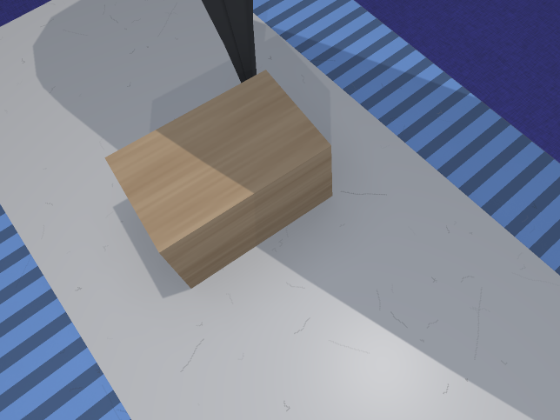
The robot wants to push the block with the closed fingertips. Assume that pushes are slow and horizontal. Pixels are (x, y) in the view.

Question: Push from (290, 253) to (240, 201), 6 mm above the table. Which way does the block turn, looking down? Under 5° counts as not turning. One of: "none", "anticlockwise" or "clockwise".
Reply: none
